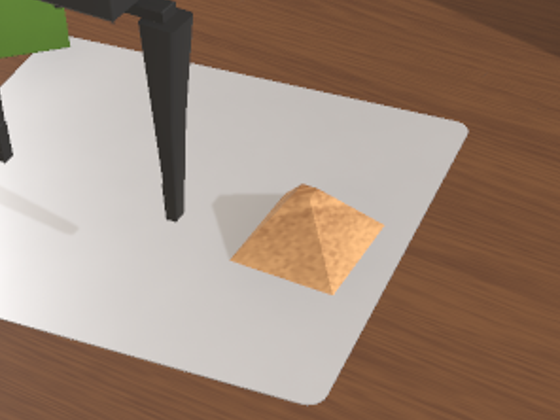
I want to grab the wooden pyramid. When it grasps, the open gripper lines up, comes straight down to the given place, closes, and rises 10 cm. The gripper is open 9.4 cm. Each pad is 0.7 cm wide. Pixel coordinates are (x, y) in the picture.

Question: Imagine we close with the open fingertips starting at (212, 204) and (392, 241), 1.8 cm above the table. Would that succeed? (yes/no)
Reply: no
